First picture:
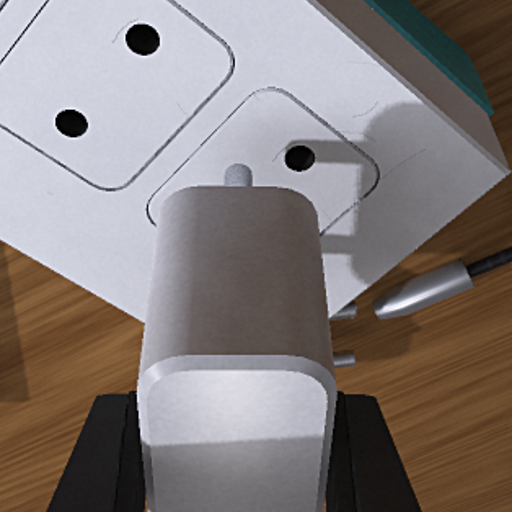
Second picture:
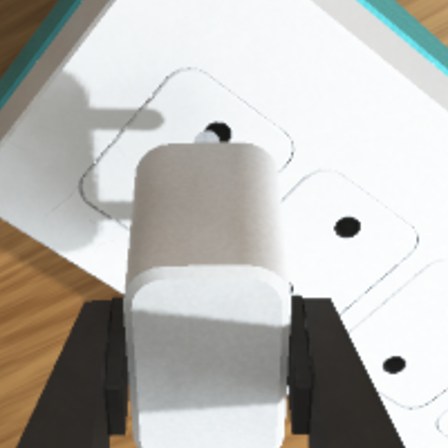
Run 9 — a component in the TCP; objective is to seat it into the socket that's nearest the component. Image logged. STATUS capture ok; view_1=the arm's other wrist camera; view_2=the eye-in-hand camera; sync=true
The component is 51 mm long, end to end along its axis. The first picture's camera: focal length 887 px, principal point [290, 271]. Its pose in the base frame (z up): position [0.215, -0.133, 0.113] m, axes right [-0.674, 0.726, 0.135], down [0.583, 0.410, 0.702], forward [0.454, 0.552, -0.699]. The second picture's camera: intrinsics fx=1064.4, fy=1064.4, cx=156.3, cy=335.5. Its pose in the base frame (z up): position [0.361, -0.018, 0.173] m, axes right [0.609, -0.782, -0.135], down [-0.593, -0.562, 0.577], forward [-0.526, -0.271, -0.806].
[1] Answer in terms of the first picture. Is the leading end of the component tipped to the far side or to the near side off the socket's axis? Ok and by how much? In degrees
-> 0.0 deg
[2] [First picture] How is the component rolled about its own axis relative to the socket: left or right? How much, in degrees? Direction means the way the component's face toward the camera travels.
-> left, 39.8 deg
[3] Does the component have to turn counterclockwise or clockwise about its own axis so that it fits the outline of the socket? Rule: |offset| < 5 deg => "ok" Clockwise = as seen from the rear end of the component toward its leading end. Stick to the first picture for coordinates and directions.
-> clockwise
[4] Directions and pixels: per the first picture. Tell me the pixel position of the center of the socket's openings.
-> [262, 194]
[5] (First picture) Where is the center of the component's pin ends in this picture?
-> [237, 221]
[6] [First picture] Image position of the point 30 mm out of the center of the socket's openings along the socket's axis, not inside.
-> [265, 314]
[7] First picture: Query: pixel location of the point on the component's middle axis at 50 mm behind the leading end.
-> [236, 468]
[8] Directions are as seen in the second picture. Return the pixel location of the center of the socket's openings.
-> [184, 170]
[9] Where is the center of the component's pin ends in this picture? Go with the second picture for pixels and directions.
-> [206, 187]
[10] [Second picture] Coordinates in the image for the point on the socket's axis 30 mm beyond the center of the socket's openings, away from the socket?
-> [182, 266]
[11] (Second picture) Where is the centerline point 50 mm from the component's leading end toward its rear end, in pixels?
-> [207, 376]
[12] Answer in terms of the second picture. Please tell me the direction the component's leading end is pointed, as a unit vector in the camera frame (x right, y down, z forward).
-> [0.03, -0.64, 0.76]
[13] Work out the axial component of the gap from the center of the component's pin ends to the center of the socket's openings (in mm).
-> 7 mm
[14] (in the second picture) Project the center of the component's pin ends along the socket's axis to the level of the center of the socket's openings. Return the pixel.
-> [206, 167]
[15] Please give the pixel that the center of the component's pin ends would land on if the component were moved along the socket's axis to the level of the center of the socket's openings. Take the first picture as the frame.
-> [238, 196]
